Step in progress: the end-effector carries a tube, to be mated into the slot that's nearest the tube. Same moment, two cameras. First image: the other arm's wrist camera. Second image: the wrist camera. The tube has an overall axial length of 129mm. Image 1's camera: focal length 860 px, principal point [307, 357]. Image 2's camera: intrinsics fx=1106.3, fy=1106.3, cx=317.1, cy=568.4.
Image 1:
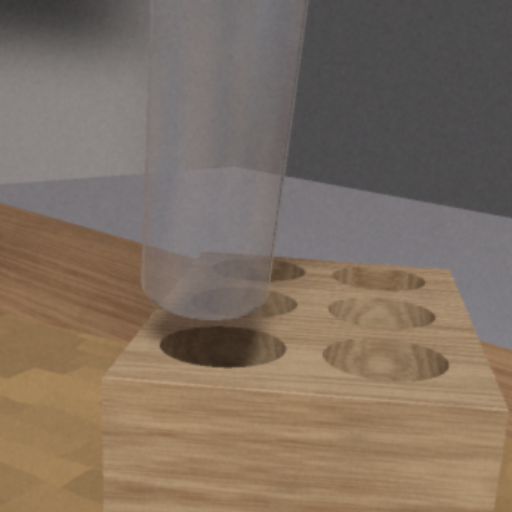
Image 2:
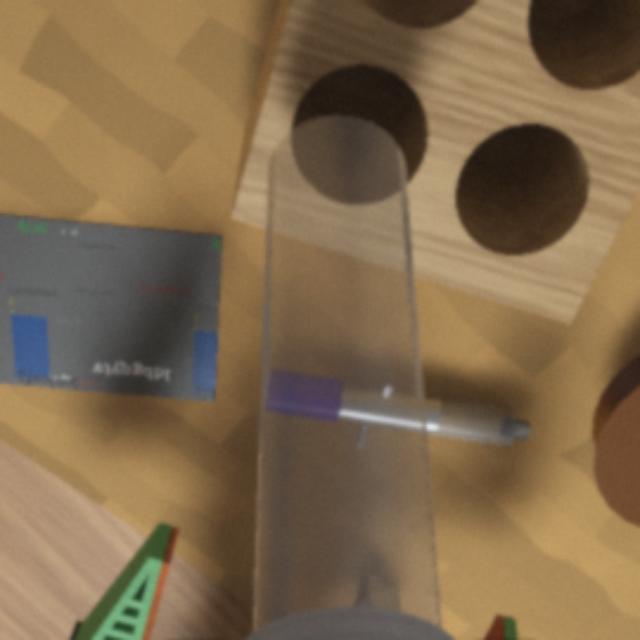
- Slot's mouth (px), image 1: [223, 345]
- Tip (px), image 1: [205, 287]
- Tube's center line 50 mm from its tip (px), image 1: [224, 66]
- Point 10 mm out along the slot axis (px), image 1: [224, 304]
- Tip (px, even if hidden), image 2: [336, 174]
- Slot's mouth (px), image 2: [359, 137]
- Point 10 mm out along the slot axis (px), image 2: [360, 153]
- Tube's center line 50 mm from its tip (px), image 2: [341, 350]
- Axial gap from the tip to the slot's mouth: 14.8 mm
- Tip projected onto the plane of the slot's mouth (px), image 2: [335, 150]
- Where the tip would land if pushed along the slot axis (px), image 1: [203, 350]

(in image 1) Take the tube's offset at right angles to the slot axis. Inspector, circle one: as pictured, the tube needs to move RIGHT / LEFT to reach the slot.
Right

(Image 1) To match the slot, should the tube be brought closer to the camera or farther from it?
Farther

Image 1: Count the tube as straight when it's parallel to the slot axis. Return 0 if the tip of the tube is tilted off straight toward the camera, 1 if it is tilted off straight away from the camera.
1

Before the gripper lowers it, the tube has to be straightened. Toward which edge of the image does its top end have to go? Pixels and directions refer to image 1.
Left

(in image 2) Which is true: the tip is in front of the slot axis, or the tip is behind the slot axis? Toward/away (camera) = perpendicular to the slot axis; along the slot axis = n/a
Behind

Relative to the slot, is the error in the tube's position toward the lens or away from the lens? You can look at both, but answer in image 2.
Away from the lens
